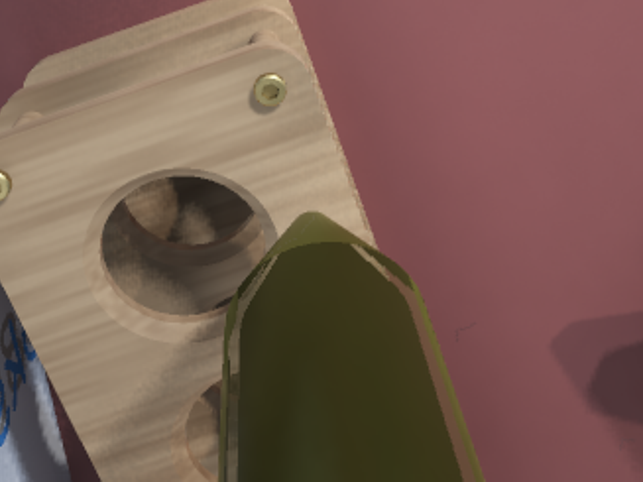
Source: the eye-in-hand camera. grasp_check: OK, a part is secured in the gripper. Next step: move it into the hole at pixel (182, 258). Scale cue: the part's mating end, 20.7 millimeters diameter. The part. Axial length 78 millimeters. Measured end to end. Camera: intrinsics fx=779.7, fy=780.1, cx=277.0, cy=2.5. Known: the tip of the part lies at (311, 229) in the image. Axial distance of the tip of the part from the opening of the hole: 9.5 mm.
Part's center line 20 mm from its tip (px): (327, 340)
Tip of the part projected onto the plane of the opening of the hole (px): (305, 193)
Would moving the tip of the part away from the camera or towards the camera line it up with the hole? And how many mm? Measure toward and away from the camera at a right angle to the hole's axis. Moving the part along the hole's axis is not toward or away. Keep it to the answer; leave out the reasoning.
9.4 mm away
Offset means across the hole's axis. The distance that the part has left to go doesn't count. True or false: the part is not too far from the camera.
True
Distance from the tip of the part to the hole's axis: 19.4 mm
